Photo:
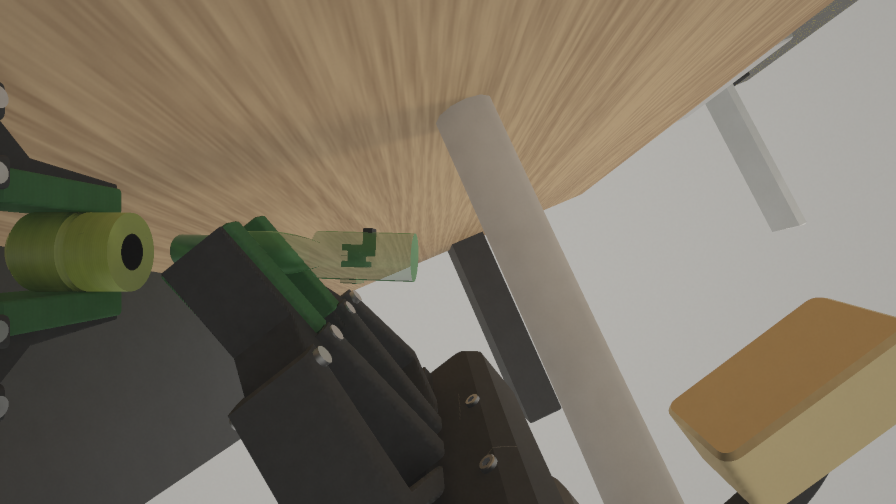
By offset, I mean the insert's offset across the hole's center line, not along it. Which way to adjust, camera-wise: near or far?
Near.
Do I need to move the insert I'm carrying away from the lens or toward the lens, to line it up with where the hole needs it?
I need to move it toward the lens.
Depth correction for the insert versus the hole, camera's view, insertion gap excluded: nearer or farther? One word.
nearer
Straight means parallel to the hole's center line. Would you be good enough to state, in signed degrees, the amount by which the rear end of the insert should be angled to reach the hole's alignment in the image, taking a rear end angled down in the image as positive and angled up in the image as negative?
-2°
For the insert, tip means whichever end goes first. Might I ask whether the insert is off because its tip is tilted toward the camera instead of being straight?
No
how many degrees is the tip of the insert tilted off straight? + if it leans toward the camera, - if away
-11°
